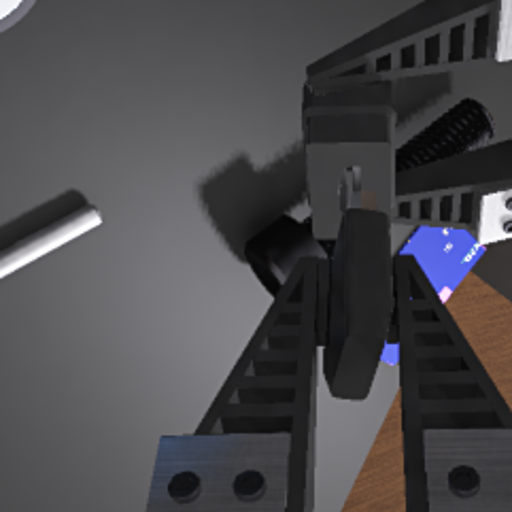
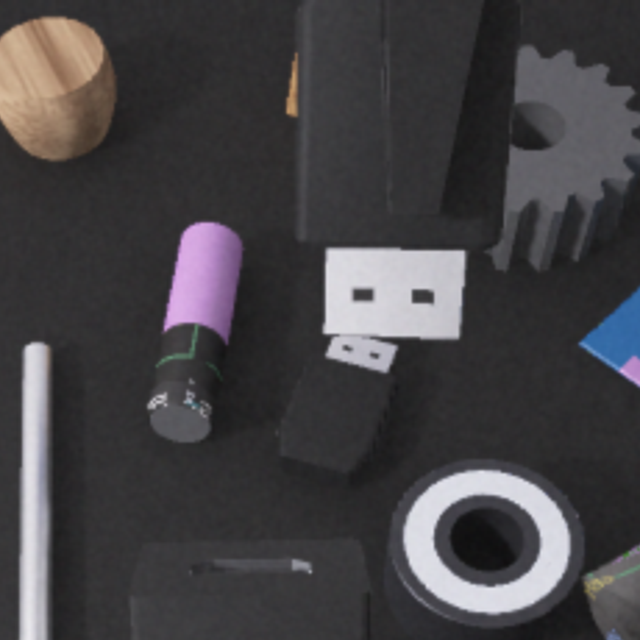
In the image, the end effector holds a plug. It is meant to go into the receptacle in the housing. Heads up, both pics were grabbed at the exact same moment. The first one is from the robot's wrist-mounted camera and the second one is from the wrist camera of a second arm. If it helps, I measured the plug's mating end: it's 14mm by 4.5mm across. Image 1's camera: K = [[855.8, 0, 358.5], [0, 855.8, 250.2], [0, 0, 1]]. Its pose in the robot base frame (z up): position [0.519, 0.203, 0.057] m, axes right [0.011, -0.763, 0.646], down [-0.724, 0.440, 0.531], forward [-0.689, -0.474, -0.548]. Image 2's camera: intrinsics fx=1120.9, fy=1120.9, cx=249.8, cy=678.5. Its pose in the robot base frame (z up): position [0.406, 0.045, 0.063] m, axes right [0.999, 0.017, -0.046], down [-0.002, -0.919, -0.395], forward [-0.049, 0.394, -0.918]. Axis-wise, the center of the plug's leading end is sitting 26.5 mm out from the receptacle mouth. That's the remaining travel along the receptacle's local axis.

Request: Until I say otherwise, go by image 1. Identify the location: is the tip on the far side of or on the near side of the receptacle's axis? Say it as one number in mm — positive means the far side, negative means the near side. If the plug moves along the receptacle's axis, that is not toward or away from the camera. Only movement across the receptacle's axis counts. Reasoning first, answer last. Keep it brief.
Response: Image 1: tip at (356, 218), receptacle at (350, 192)
Image 2: tip at (393, 335), receptacle at (250, 566)
Let g be the gap along the axis, d the offset away from image 1's camera, and s the offset to the right in image 1
s ≈ 1.2 mm
In image 1 it looks 4.7 mm out along the axis: 0.64 g + 0.77 d = 4.7
In image 2 it looks 24.0 mm out along the axis: 0.93 g + 0.02 d - 0.36 s = 24.0
Solving: g = 26.6 mm, d = -16.0 mm
Answer: -16.0
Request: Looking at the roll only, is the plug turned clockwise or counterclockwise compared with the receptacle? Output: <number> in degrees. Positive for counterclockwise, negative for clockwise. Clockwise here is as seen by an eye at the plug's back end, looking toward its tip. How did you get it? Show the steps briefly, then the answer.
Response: Across its tip, its midline runs from (344, 216) to (368, 220)
Matched to the receptacle, that would run from (343, 218) to (368, 218)
So it's rolled about 13° clockwise
Answer: -13
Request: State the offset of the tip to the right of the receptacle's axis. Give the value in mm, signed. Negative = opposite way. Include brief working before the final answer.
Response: Tip at (356, 218), receptacle at (350, 192)
Gap along the axis ≈ 26.5 mm
Pushed straight in, it lands at (355, 133)
Its miss has a component of 5.5 px right
Scale that way ≈ 4.7 px/mm
Offset = 5.5 / 4.7 = 1.2 mm
Answer: +1.2
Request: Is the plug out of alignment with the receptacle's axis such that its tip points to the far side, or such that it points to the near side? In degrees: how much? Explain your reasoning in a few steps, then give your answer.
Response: If it were straight, the plug would be seen about 41° from end-on
It's seen about 40° from end-on
Its back end leans 41 - 40 = 1° to the near side, so its tip points to the far side
Answer: far side, 1°
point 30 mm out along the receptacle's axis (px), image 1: (350, 292)
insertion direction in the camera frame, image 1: [-0.01, -0.69, 0.72]
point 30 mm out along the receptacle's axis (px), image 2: (243, 302)
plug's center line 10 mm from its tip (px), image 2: (398, 234)
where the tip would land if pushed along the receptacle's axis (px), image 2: (385, 568)
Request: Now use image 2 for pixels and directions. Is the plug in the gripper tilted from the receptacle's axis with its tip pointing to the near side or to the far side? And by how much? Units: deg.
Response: 0°
